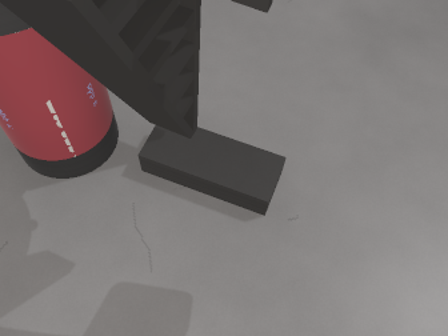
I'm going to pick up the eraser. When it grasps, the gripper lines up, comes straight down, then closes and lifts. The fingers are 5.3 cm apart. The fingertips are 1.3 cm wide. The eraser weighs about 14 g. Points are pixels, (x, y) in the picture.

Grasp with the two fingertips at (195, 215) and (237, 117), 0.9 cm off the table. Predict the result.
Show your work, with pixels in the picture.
Way in: clear.
The fingers overlap it by 0.4 cm from their tips.
Width at the pads: 2.3 cm
Once gripped, the pads press on it head-on.
Weight: about 14 g
Center of mass: (212, 164), 0.3 cm horizontally from the middle of where it's gripped
The pads can hold that.
Answer: It's held firmly, and lifts cleanly.
